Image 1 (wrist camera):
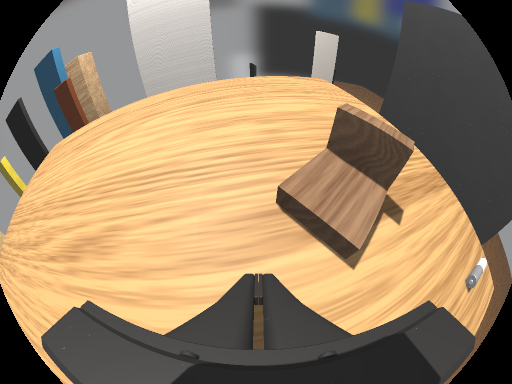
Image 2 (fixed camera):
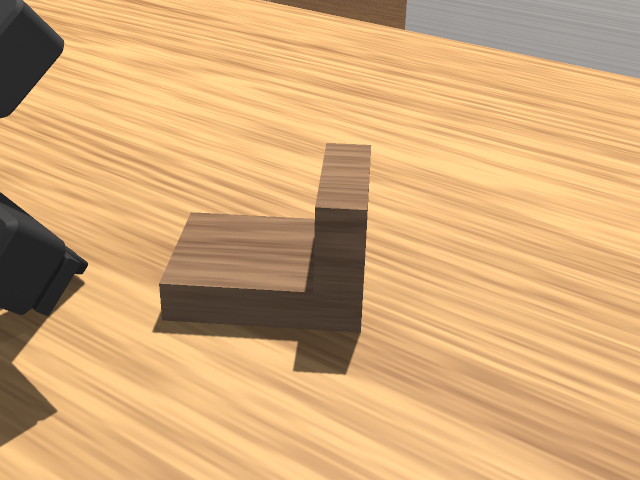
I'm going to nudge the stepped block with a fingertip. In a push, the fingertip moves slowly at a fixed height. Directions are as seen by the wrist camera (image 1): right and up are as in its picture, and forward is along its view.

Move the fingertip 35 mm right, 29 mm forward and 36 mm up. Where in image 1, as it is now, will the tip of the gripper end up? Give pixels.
[311, 202]

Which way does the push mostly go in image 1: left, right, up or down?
up

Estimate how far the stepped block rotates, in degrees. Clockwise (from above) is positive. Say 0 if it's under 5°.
6
